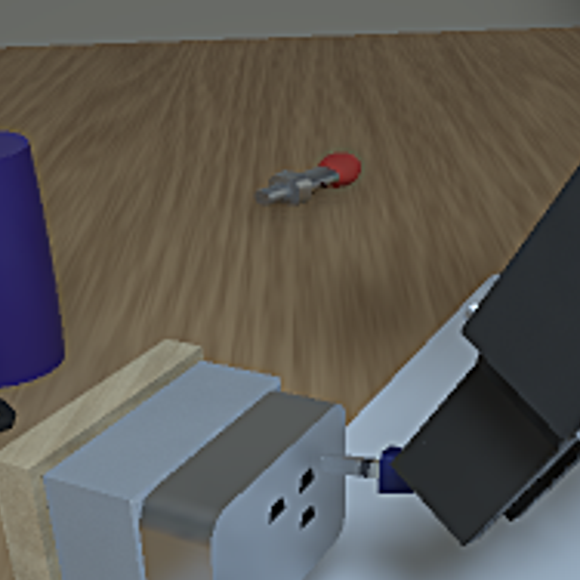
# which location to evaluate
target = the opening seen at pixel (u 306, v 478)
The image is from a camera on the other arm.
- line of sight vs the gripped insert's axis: 73°

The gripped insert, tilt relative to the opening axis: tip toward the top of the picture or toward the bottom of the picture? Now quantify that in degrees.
down, 6°
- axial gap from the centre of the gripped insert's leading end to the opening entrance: 1.7 mm
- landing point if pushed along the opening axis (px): (316, 459)
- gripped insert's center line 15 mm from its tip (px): (387, 469)

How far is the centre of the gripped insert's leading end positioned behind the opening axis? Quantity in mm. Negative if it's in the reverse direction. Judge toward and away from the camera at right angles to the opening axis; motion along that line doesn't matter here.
2.5

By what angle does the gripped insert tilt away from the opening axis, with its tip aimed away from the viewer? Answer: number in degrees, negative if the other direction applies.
-6
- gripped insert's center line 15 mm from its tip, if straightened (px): (383, 476)
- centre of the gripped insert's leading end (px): (322, 461)

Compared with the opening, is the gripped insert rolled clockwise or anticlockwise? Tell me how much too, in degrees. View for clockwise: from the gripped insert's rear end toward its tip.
Hard to tell from this view: somewhere between 32° clockwise and 18° anticlockwise. I'd look again from closer, or from another side.
